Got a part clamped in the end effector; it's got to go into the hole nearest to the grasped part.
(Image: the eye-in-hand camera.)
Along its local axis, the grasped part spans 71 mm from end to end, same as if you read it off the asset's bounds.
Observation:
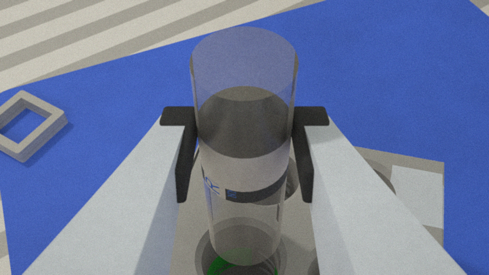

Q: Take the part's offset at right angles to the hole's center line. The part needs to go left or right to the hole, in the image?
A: Left
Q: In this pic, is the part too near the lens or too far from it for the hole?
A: Too far
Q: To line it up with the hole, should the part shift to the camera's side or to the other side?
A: the camera's side
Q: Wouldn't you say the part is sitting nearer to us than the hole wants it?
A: No
